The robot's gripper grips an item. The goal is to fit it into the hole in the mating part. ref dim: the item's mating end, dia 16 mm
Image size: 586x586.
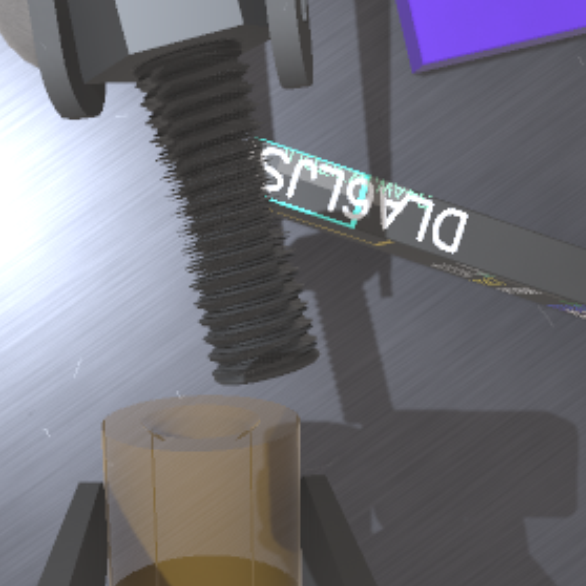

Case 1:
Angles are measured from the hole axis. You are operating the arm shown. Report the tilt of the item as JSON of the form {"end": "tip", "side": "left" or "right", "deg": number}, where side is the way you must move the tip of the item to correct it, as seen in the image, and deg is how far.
{"end": "tip", "side": "left", "deg": 13}
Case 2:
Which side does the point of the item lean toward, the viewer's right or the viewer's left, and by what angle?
The viewer's right, 13°
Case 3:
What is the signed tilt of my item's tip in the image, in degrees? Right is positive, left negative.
13°
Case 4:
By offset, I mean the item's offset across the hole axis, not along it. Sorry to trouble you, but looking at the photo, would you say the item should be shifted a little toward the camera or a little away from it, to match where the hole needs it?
away
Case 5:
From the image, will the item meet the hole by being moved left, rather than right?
Yes
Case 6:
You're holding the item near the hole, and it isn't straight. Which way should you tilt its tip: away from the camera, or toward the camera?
away
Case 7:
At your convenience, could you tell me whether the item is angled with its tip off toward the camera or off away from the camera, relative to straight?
Toward
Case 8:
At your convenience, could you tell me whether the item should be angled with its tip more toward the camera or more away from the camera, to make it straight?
Away
